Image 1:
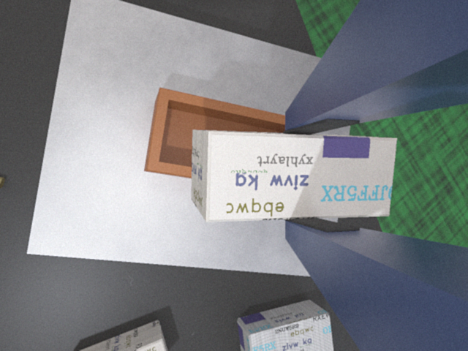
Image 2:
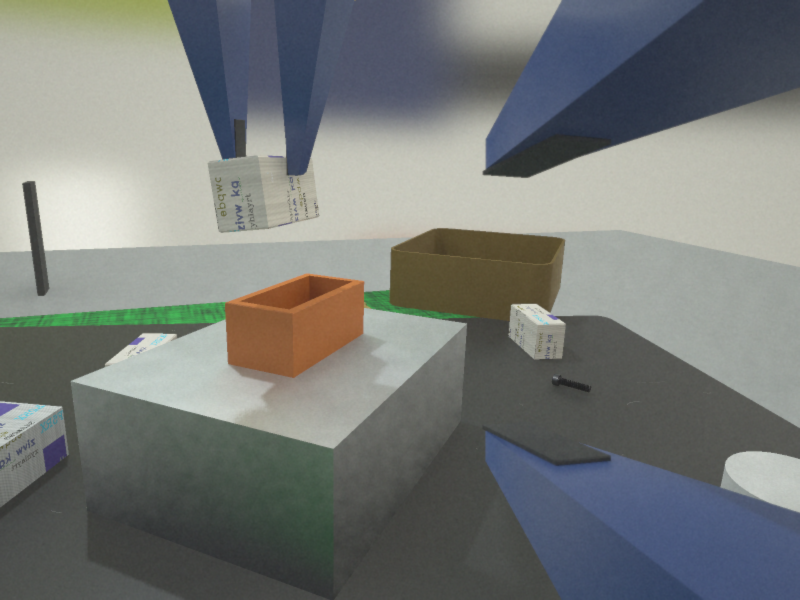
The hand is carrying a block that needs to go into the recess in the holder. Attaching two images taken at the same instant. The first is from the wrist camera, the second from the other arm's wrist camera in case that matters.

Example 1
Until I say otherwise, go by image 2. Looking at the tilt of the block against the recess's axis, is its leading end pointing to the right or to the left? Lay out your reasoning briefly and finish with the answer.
Leading end at (273, 224)
20 mm back along its center line: (267, 179)
If it were straight, that would be at (272, 179)
The difference has a component of 5.4 px to the left
At about 2.31 px/mm, that's 5.4 / 2.31 = 2.3 mm
Its back end leans asin(2.3 / 20) = 7° that way, so its leading end points to the right
Final answer: Right

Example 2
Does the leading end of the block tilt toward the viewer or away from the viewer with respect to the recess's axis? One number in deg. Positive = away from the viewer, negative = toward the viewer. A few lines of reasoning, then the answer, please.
If it were straight, the block would be seen about 82° from end-on
It's seen about 87° from end-on
Its back end leans 87 - 82 = 5° away from the viewer, so its leading end points toward the viewer
Final answer: -5

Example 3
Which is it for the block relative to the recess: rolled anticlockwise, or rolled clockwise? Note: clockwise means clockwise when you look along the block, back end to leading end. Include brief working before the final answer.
Across its leading end, its midline runs from (252, 226) to (295, 222)
Matched to the recess, that would run from (254, 225) to (293, 223)
So it's rolled about 9° anticlockwise
Final answer: Anticlockwise
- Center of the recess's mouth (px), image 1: (230, 143)
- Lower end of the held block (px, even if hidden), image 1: (269, 165)
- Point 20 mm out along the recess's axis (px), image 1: (245, 138)
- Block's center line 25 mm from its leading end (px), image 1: (301, 175)
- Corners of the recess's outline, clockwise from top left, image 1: (168, 99), (295, 126), (287, 182), (158, 161)
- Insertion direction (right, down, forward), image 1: [-0.29, 0.00, 0.96]
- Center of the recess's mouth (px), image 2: (300, 290)
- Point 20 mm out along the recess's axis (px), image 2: (299, 248)
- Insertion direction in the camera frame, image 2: [-0.03, 0.96, 0.26]
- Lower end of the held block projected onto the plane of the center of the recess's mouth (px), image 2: (275, 291)
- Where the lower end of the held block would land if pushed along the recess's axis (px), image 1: (242, 167)

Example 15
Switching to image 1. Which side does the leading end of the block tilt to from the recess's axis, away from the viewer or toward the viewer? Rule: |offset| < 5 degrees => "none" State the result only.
none

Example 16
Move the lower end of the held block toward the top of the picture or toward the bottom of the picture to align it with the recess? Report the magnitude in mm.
Up, 11.2 mm

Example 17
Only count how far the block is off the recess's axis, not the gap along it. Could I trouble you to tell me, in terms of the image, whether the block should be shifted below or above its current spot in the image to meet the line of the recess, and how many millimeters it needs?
Above, 11.2 mm
